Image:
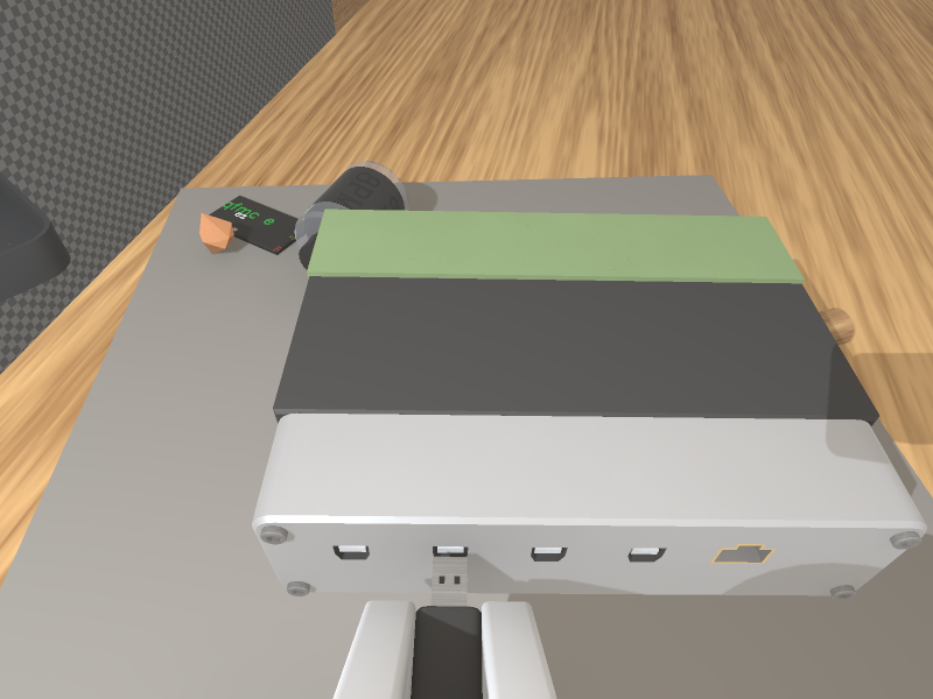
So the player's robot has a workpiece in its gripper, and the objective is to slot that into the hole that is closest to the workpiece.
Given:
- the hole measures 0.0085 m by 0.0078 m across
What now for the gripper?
It's lined up and straight, so guide it straight in.

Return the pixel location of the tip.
[450, 562]

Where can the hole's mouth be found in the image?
[450, 553]

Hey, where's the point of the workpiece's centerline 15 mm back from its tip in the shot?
[448, 627]

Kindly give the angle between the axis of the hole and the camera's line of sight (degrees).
65.2

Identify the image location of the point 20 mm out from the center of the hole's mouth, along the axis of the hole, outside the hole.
[448, 640]

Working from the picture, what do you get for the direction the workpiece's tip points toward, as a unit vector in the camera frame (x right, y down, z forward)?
[0.01, -0.73, 0.69]

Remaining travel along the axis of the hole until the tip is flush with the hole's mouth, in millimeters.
2.4 mm

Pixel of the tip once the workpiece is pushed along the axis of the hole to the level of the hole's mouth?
[450, 553]

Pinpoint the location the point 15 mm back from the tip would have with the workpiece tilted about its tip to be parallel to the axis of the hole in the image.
[448, 627]
